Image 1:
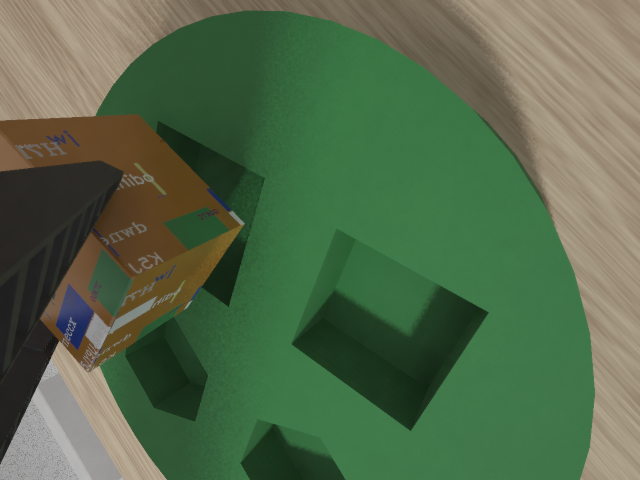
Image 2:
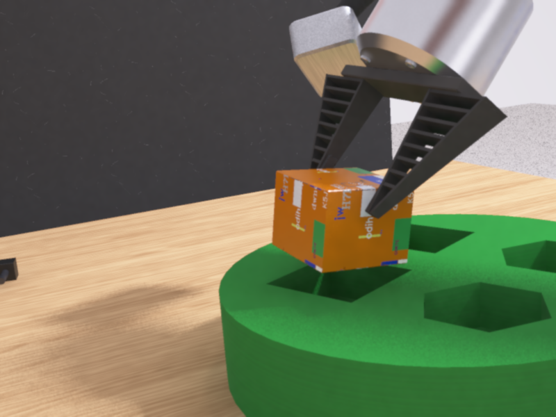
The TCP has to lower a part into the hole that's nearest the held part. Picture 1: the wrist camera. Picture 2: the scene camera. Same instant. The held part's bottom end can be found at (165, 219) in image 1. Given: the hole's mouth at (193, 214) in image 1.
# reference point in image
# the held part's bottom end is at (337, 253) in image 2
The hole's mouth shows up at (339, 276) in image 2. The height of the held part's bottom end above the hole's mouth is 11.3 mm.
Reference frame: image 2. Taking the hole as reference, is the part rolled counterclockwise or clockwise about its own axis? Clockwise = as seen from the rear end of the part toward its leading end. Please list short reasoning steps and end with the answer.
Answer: Across its leading end, its midline runs from (295, 258) to (377, 249)
Matched to the hole, that would run from (307, 263) to (365, 245)
So it's rolled about 21° clockwise
Answer: Clockwise

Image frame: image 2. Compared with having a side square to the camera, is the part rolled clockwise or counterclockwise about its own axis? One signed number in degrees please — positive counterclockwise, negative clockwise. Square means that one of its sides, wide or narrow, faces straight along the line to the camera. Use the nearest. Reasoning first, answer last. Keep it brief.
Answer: Across its leading end, its midline runs from (295, 258) to (377, 249)
Square to the camera, that would run from (289, 249) to (386, 257)
So it's rolled about 34° counterclockwise
Answer: +34

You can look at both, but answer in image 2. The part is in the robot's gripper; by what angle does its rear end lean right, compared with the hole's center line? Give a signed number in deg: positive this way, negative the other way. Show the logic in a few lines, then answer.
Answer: Leading end at (337, 253)
30 mm back along its center line: (342, 190)
If it were straight, that would be at (333, 190)
The difference has a component of 9.0 px right
At about 2.2 px/mm, that's 9.0 / 2.2 = 4.1 mm
Its rear end leans asin(4.1 / 30) = 8° that way, so its leading end points left
Answer: +8

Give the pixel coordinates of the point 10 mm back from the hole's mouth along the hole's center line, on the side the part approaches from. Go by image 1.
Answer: (169, 219)

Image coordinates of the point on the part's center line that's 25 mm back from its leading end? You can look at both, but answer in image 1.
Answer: (89, 246)

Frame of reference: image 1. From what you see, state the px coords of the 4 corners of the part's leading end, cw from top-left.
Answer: (139, 114), (245, 223), (188, 307), (103, 216)

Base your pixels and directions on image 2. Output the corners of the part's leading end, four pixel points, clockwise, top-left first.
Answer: (271, 244), (351, 237), (406, 263), (321, 273)

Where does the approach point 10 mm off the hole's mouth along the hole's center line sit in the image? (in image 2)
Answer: (338, 256)

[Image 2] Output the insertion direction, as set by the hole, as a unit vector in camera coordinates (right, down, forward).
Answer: [0.08, 0.97, 0.23]

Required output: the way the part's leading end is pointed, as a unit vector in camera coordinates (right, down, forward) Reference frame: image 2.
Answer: [-0.06, 0.97, 0.23]

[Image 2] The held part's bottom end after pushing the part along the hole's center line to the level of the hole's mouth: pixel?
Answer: (339, 276)

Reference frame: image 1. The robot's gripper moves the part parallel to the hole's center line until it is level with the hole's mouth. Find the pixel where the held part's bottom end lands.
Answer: (193, 214)
